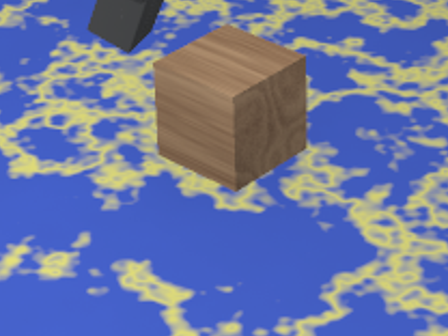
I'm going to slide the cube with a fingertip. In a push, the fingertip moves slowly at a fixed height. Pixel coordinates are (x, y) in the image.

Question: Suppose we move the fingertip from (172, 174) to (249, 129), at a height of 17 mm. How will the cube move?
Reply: It slides, and turns counterclockwise by about 55° (seen from above).
